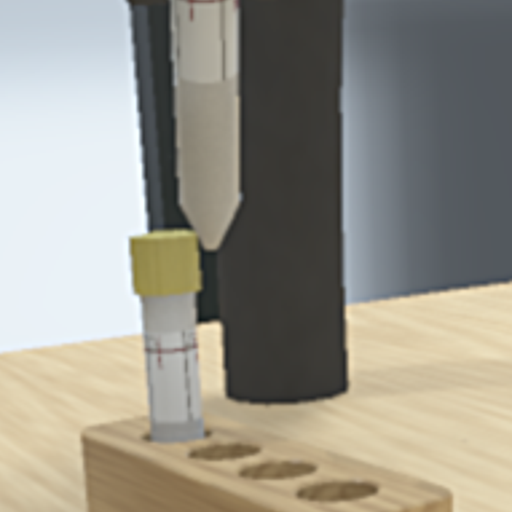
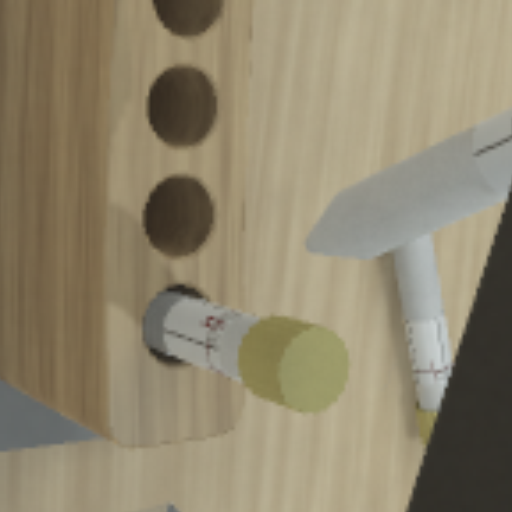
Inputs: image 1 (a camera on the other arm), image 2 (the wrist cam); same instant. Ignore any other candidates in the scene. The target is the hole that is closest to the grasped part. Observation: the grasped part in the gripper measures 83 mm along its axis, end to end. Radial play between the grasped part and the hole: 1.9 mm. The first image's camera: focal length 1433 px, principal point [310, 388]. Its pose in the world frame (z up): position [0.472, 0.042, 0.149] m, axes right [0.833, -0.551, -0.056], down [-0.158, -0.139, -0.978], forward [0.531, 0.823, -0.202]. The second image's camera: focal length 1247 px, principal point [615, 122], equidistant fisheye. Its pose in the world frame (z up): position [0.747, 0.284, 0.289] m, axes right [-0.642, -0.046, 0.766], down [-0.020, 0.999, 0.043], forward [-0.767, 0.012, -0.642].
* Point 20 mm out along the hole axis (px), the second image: [234, 228]
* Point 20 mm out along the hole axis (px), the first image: [218, 361]
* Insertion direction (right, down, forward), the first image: [0.06, 0.98, 0.20]
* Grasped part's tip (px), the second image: [311, 245]
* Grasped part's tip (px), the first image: [210, 245]
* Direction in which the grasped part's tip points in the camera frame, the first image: [-0.02, 0.78, 0.62]
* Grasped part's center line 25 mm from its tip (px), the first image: [207, 141]
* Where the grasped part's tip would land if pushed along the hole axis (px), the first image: [225, 449]
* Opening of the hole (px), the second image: [180, 217]
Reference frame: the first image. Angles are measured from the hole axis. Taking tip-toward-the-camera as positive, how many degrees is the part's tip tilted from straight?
-27.1 degrees
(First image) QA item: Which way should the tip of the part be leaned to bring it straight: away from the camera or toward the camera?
The tip should be leaned 27.1° toward the camera.
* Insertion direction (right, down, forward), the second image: [-0.77, -0.04, 0.64]
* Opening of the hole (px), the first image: [224, 450]
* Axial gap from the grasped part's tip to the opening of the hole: 45.0 mm
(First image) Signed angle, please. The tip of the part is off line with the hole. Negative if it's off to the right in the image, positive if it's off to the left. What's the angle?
2.0°
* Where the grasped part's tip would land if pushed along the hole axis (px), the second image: [179, 218]
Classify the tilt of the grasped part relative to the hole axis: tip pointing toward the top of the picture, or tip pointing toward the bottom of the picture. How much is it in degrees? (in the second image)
26.4 degrees down
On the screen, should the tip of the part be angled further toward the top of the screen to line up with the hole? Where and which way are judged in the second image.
Yes
